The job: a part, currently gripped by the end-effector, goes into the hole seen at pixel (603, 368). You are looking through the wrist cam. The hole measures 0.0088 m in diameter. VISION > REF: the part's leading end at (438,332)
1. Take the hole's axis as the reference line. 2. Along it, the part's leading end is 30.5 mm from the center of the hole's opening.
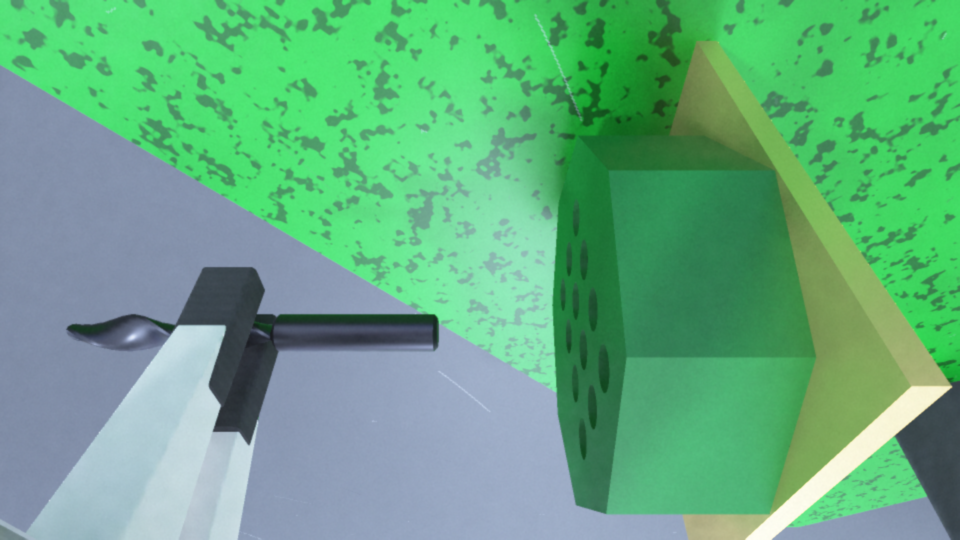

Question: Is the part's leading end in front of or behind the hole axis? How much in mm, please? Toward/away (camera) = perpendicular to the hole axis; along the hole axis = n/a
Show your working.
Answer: Leading end at (438,332), hole at (603,368)
Gap along the axis ≈ 30.5 mm
Pushed straight in, it lands at (597,332)
Its miss has a component of 5.0 px away from the viewer
Scale that way ≈ 1.17 px/mm
Offset = 5.0 / 1.17 = 4.3 mm
So: behind, 4.3 mm
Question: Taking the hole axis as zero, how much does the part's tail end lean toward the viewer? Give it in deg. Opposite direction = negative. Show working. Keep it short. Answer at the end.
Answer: If it were straight, the part would be seen about 94° from end-on
It's seen about 94° from end-on
Its tail end leans 94 - 94 = 0°
So: 0
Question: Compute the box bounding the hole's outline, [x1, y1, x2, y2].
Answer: [598, 344, 609, 393]
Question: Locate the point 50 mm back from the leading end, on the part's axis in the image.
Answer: (177,332)
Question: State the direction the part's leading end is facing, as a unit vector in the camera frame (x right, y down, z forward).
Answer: [1.00, 0.00, 0.00]
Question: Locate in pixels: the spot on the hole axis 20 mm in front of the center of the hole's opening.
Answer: (493,368)
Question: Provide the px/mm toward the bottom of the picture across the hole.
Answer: 5.6
